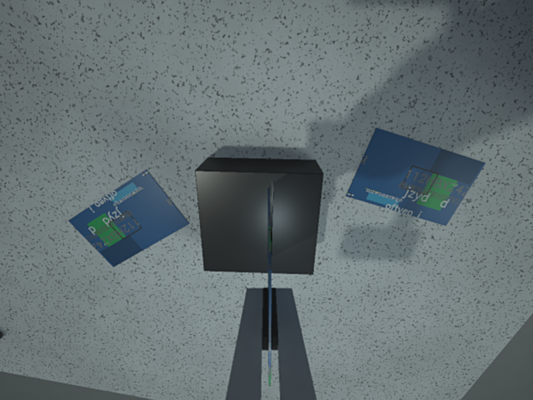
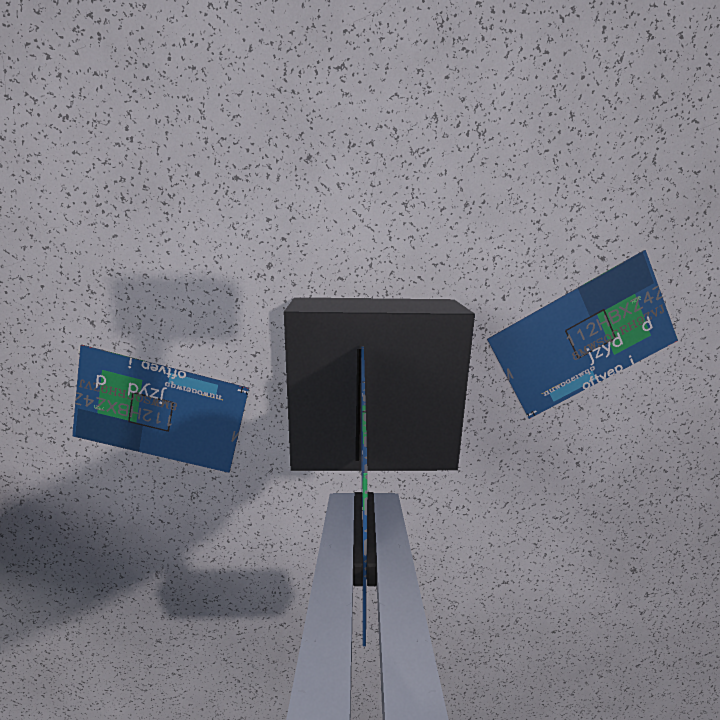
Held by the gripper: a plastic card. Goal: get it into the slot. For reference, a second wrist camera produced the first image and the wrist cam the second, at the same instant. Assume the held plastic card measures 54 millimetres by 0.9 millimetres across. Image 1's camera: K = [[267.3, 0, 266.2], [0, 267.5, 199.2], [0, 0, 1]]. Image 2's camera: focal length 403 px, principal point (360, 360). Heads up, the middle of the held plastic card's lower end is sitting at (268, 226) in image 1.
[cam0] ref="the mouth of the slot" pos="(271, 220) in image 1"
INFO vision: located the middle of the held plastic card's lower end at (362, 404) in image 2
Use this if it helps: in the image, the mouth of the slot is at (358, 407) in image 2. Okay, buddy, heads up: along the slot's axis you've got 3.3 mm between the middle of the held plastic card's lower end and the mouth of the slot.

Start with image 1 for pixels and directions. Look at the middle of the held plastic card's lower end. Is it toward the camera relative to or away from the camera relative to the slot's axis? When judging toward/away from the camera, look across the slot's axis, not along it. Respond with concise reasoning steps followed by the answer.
Image 1: tip at (268, 226), slot at (271, 220)
Image 2: tip at (362, 404), slot at (358, 407)
Let g be the gap along the axis, d the offset away from image 1's camera, and s the offset to the right in image 1
s ≈ -1.8 mm
In image 1 it looks 4.2 mm out along the axis: 0.45 g + 0.89 d + 0.01 s = 4.2
In image 2 it looks -1.1 mm out along the axis: 0.43 g - 0.9 d - 0.07 s = -1.1
Solving: g = 3.4 mm, d = 3.0 mm
So: away

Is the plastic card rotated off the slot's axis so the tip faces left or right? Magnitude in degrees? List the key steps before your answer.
Tip at (268, 226)
50 mm back along its center line: (269, 272)
If it were straight, that would be at (266, 275)
The difference has a component of 2.9 px right
At about 2.07 px/mm, that's 2.9 / 2.07 = 1.4 mm
Its tail end leans asin(1.4 / 50) = 2° that way, so its tip points left
So: left, 2 deg

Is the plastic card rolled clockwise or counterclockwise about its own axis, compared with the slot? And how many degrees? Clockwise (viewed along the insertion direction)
counterclockwise, 1 deg

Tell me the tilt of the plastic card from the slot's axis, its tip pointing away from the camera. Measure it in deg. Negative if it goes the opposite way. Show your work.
If it were straight, the plastic card would be seen about 28° from end-on
It's seen about 26° from end-on
Its tail end leans 28 - 26 = 2° toward the camera, so its tip points away from the camera
So: 2

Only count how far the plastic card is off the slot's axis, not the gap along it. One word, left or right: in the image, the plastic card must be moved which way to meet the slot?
right

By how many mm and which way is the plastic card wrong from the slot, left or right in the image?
1.8 mm left
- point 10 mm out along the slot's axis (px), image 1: (271, 227)
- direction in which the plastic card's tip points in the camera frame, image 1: [0.00, -0.35, 0.94]
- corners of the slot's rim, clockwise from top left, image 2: (357, 350), (361, 350), (359, 460), (355, 460)
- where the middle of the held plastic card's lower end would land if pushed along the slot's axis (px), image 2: (362, 401)
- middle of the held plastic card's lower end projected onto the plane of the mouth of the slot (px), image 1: (268, 224)
